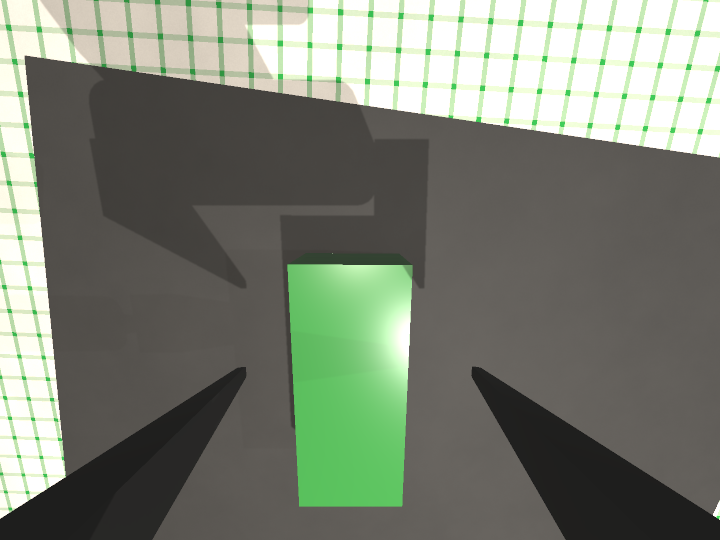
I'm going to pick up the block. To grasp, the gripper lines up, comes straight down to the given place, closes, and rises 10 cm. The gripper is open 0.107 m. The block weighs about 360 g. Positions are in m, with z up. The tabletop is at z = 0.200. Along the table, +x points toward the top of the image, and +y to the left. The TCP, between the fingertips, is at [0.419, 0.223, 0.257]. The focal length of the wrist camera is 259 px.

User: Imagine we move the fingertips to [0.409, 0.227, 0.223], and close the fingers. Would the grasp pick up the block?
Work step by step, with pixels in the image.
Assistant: Open fingertips: [264, 355] and [440, 355]
Their height above the table: 0.023 m
Way in: clear.
The fingers overlap it by 0.021 m from their tips.
Width at the pads: 0.060 m
Once gripped, the pads press on it head-on.
Weight: about 360 g
Center of mass: [351, 373], 0.013 m horizontally from the middle of where it's gripped
The pads can hold that.
Answer: Yes.
